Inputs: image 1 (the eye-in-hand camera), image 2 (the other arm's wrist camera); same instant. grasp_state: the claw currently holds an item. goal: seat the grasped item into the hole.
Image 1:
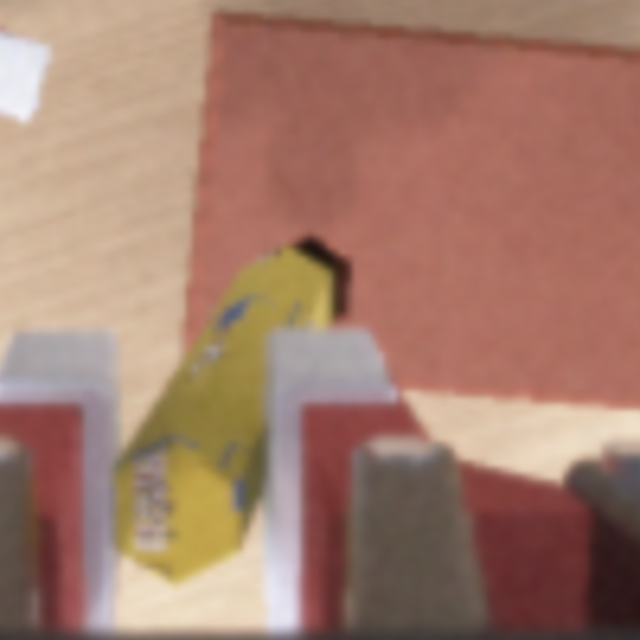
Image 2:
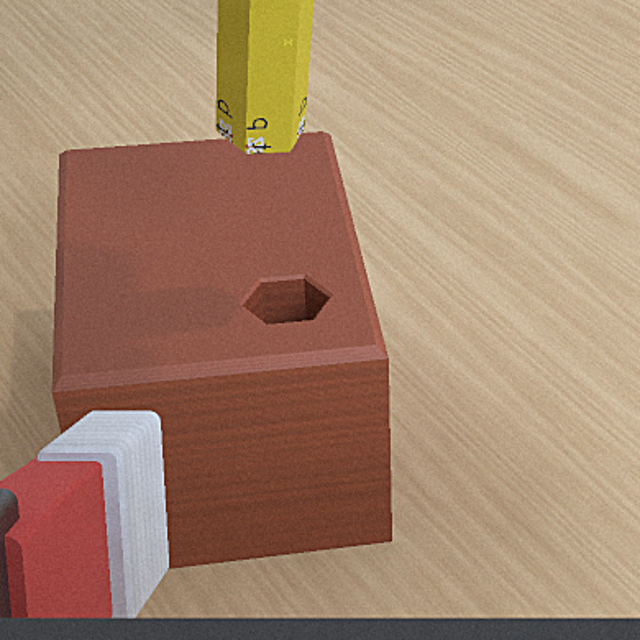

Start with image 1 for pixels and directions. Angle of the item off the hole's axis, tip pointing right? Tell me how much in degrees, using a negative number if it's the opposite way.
8.8
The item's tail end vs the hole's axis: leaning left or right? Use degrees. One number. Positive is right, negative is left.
-8.8
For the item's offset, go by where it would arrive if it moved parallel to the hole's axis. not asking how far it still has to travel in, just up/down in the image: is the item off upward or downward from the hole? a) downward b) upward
b
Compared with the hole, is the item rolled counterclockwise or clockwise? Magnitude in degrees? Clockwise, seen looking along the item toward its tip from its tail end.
Counterclockwise, 5.0°
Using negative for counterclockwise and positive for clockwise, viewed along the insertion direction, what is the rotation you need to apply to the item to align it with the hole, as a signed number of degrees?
+5.0°
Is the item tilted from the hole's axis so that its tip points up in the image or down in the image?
Up
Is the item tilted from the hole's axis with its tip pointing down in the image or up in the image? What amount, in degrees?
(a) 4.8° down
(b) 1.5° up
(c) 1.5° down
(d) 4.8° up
d
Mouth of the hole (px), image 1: (307,284)
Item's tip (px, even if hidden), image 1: (285,294)
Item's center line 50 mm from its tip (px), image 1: (231,400)
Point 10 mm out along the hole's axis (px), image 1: (312,293)
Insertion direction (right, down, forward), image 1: [-0.01, -0.19, 0.98]
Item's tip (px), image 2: (260,132)
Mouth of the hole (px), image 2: (286,298)
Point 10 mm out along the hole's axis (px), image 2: (281,242)
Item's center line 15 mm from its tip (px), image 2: (264,33)
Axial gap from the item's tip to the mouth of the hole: 30.4 mm
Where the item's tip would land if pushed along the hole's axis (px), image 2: (276,317)
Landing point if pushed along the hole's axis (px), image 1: (274,267)
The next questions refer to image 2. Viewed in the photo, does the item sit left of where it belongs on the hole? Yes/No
Yes
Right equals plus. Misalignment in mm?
-1.7 mm
